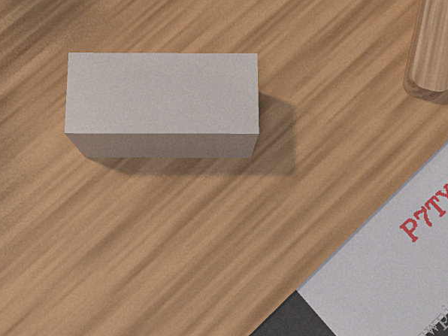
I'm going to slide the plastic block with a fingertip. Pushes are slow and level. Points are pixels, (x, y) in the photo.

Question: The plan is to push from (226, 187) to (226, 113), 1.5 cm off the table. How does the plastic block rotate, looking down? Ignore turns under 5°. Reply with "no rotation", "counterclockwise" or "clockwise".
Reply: counterclockwise
